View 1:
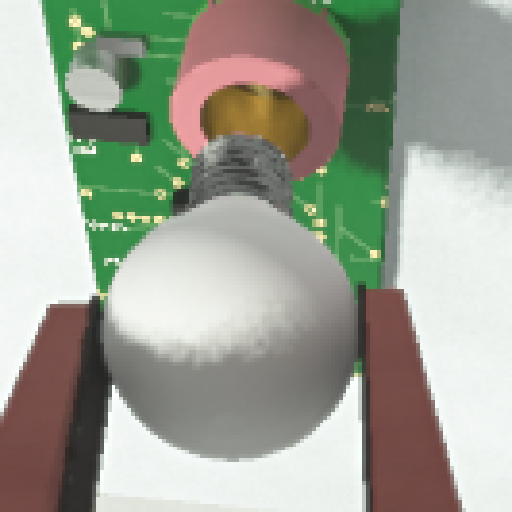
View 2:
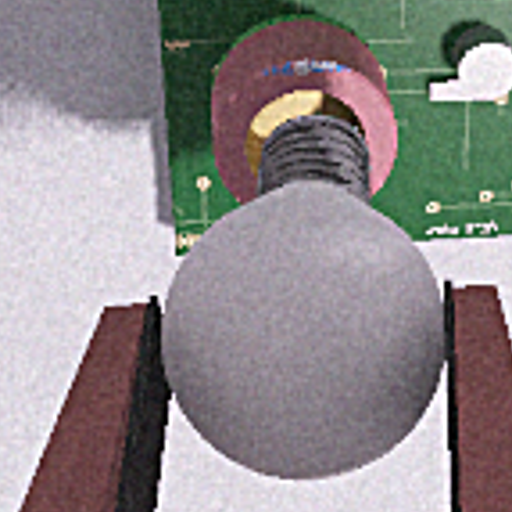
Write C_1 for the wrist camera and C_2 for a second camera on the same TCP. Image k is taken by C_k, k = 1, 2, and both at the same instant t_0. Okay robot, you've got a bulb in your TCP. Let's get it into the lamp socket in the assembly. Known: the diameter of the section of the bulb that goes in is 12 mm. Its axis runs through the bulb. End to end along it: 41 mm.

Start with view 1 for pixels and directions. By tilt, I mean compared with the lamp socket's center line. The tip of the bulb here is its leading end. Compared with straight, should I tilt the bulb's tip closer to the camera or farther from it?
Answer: Closer to the camera.
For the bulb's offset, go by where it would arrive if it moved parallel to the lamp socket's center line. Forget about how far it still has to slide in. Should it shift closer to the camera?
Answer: Yes
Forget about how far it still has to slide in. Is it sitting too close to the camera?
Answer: No
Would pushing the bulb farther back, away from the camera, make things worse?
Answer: Yes
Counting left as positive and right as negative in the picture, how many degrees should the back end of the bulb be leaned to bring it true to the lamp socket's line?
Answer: 5°
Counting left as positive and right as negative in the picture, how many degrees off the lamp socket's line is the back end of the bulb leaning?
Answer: -5°
